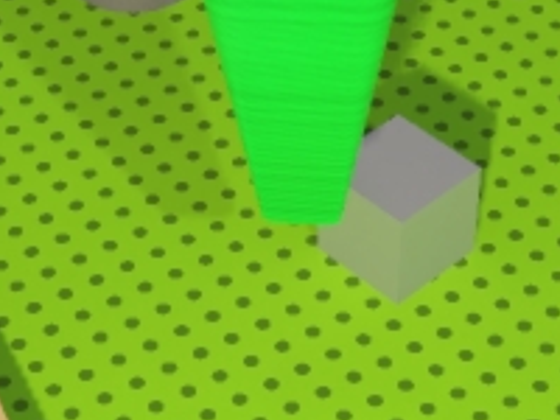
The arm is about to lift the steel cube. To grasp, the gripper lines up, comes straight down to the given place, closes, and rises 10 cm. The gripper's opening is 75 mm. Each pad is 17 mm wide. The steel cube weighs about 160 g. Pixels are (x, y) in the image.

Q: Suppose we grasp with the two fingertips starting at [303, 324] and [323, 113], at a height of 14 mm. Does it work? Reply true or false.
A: false
